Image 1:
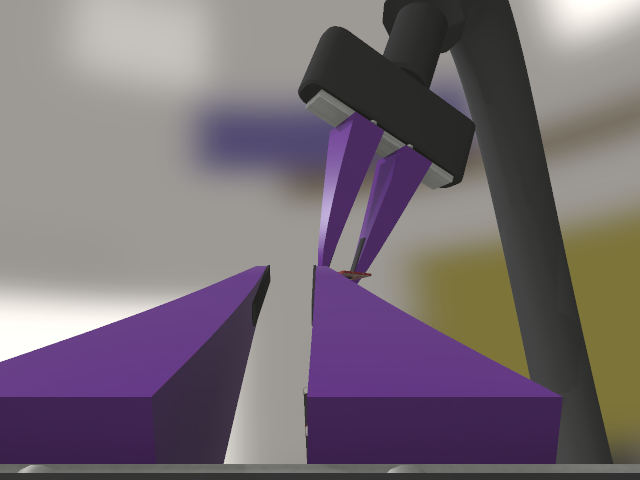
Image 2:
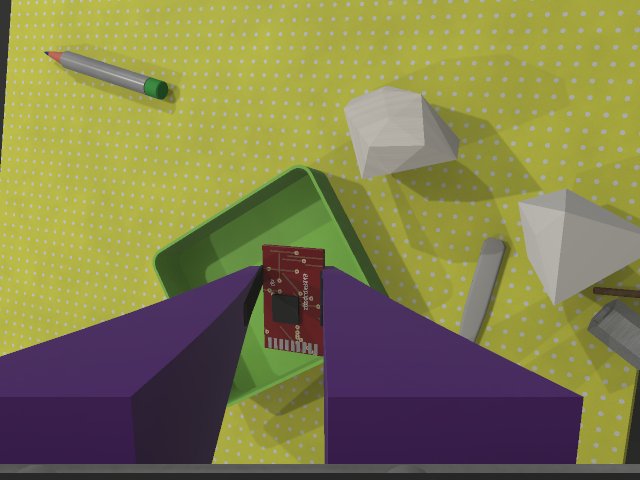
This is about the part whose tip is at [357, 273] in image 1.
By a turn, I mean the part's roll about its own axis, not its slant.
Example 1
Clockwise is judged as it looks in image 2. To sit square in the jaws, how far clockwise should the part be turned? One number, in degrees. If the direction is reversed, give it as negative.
-19.7

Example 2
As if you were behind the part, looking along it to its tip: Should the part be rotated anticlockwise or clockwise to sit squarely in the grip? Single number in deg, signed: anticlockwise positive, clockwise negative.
19.7
